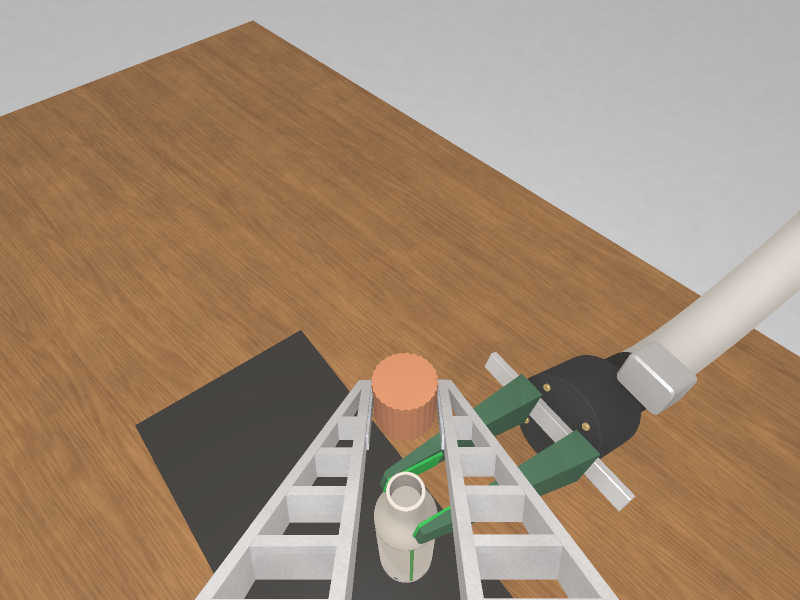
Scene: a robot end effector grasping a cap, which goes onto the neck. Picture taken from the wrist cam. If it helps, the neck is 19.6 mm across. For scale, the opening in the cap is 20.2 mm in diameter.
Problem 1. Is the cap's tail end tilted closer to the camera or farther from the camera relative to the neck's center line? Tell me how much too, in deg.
0.0°
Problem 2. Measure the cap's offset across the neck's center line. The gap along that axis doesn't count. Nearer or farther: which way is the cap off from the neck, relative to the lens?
Farther
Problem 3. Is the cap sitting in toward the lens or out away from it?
out
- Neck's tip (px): (405, 490)
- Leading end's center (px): (404, 412)
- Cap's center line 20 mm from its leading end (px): (404, 386)
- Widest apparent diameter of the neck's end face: 40 px
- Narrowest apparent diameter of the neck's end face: 39 px
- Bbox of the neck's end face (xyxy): [385, 471, 425, 511]
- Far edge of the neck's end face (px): (405, 471)
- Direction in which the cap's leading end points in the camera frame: [0.01, 0.63, 0.77]
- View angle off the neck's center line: 19.6°
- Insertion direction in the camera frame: [0.01, 0.63, 0.77]
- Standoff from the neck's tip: 67.9 mm
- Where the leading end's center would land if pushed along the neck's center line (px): (405, 477)
